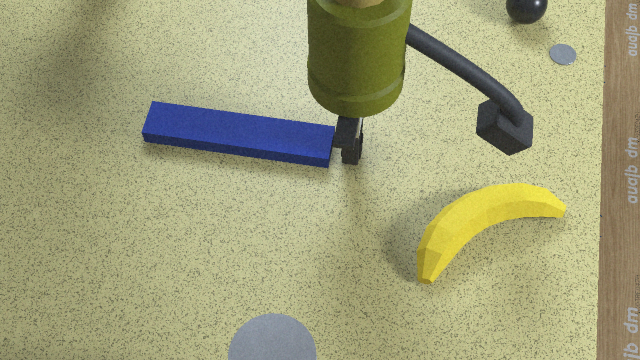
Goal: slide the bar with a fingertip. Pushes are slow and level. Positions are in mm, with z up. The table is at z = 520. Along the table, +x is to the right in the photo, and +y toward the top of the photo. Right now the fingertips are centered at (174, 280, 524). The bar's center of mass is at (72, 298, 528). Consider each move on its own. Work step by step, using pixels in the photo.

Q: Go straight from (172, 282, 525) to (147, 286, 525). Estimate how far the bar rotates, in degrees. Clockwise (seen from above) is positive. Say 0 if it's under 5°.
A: Center of mass: (239, 134)
Path: (349, 149) to (322, 146)
The line of the push goes through the center of mass.
That leaves almost no lever to turn it.
Answer: 0

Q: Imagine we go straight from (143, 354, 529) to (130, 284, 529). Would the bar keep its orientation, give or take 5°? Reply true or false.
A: Center of mass: (239, 134)
Path: (317, 83) to (303, 146)
Looking along the push, its line passes 60 mm left of the center of mass.
Pushing on the left turns it clockwise.
Answer: false

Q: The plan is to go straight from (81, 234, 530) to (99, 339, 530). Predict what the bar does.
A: Center of mass: (239, 134)
Path: (244, 194) to (269, 96)
Looking along the push, its line passes 19 mm right of the center of mass.
Pushing on the right turns it counterclockwise.
Answer: It slides, and turns counterclockwise by about 45° (seen from above).

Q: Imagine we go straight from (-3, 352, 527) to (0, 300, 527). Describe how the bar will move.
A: Center of mass: (239, 134)
Path: (162, 87) to (159, 133)
Looking along the push, its line passes 72 mm right of the center of mass.
Pushing on the right turns it counterclockwise.
Answer: It slides, and turns counterclockwise by about 20° (seen from above).

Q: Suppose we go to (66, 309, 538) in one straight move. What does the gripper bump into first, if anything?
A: Path of the gripper's tip: (351, 152) to (232, 118)
Height above the table: 4 mm to 18 mm
After 10 mm, a finger hits the bar at (331, 140).
Answer: The bar

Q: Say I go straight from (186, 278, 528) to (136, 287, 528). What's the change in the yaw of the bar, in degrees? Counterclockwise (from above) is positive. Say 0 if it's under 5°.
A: Center of mass: (239, 134)
Path: (365, 151) to (310, 143)
The line of the push goes through the center of mass.
That leaves almost no lever to turn it.
Answer: 0
